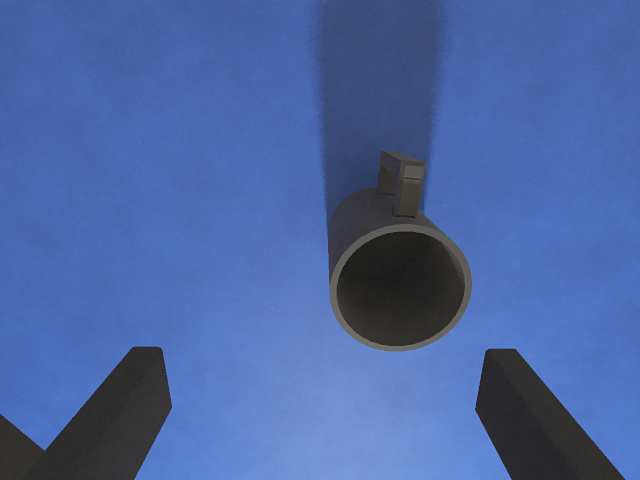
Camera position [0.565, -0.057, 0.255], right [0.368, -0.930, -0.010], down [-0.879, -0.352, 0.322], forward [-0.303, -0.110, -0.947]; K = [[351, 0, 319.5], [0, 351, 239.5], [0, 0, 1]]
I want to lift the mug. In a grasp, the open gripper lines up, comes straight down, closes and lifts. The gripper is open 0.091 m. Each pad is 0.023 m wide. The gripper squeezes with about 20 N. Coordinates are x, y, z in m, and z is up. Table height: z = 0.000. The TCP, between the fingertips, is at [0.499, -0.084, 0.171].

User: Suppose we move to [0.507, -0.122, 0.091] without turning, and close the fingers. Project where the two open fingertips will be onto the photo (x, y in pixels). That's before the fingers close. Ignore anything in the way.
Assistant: [310, 282] and [488, 282]

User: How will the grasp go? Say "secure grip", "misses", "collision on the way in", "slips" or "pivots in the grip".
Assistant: secure grip

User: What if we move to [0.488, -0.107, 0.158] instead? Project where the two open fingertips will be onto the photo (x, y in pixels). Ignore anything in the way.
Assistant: [242, 396] and [507, 398]

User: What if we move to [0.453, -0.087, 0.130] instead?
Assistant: [188, 394] and [393, 396]
